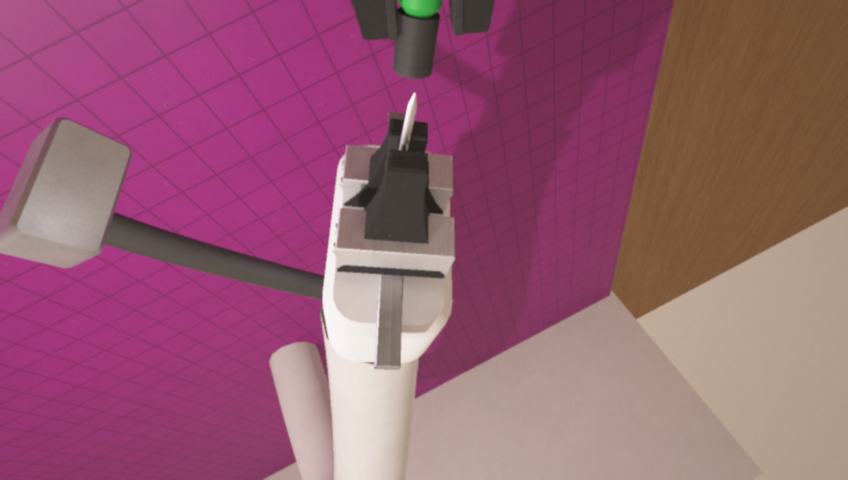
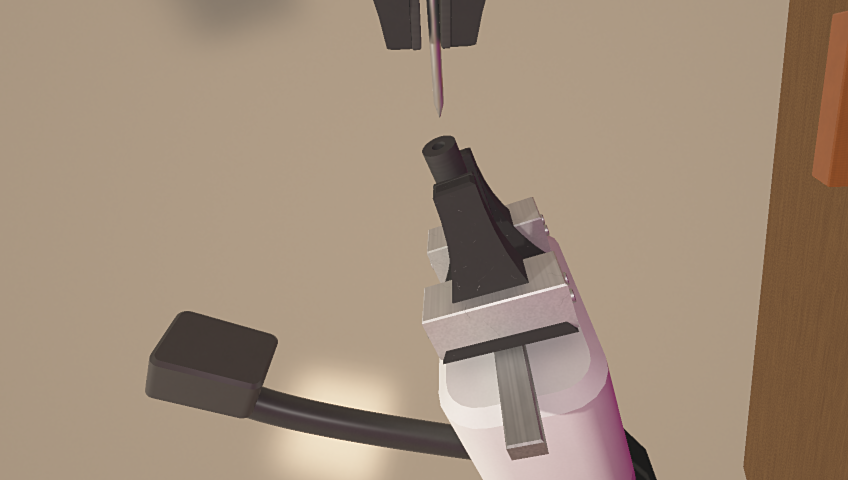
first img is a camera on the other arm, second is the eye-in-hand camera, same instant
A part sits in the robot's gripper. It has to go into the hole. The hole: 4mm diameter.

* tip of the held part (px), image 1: (415, 92)
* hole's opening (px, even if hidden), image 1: (412, 70)
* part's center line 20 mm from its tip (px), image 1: (404, 142)
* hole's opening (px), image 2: (438, 145)
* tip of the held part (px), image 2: (439, 116)
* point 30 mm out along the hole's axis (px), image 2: (394, 42)
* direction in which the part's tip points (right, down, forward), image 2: [0.08, 0.71, 0.70]
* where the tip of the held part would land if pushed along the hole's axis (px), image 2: (448, 139)
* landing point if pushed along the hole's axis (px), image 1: (418, 65)
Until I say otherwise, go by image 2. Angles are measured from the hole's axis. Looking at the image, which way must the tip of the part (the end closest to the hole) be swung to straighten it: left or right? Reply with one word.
right
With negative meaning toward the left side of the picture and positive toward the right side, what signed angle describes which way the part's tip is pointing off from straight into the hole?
-16.4°
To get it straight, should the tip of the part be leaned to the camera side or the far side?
Lean it 5.3° to the camera side.
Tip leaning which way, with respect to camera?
Away from the camera.
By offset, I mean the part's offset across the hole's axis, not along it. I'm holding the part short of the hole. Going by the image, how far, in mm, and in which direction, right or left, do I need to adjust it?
3 mm, left
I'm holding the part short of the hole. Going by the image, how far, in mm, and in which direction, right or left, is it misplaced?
3 mm, right
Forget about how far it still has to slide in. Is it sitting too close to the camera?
No
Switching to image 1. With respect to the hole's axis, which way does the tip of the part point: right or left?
right
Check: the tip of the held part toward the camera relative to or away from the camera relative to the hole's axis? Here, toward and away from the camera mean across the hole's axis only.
away
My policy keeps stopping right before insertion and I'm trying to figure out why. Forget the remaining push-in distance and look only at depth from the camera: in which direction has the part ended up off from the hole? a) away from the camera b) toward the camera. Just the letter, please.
a
